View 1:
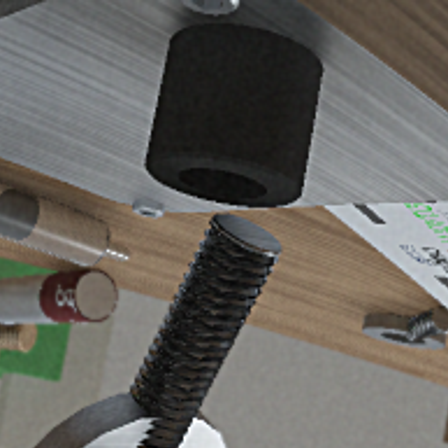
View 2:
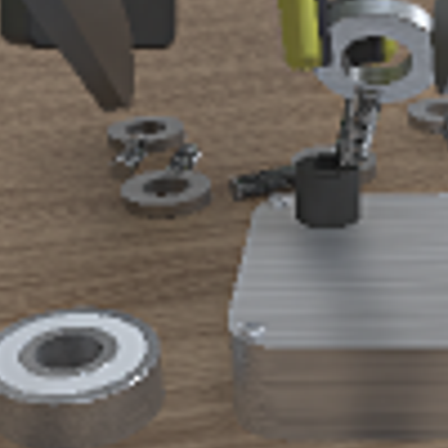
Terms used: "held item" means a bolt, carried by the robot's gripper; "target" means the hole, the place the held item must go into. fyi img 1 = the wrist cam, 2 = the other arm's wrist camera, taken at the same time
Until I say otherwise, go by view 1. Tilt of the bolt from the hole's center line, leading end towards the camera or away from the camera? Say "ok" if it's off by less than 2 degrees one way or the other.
towards

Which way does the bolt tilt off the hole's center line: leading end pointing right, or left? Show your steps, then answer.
Leading end at [248, 231]
20 mm back along its center line: [167, 391]
If it were straight, that would be at [211, 428]
The difference has a component of 50.4 px left
At about 9.77 px/mm, that's 50.4 / 9.77 = 5.2 mm
Its back end leans asin(5.2 / 20) = 15° that way, so its leading end points right
Final answer: right

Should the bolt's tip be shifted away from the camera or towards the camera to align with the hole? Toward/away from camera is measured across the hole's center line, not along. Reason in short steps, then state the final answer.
View 1: leading end at [248, 231], hole at [222, 183]
View 2: leading end at [351, 152], hole at [327, 163]
Let g be the gap along the axis, d the offset away from view 1's camera, and s the offset to the right in view 1
s ≈ 3.4 mm
In view 1 it looks 4.2 mm out along the axis: 0.96 g + 0.28 d - 0.01 s = 4.2
In view 2 it looks 5.6 mm across the axis (right is positive): 0.67 d + 0.74 s = 5.6
Solving: g = 3.1 mm, d = 4.6 mm
Final answer: towards

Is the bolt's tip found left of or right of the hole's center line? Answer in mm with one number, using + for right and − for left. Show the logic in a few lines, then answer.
Leading end at [248, 231], hole at [222, 183]
Gap along the axis ≈ 3.0 mm
Pushed straight in, it lands at [254, 203]
Its miss has a component of 34.6 px right
Scale that way ≈ 10.33 px/mm
Offset = 34.6 / 10.33 = 3.3 mm
Final answer: 3.3
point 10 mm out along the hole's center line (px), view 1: [203, 283]
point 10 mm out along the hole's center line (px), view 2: [326, 122]
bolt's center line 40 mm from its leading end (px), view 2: [380, 36]
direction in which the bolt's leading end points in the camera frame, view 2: [-0.09, 0.60, 0.80]
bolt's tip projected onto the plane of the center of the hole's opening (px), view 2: [351, 164]
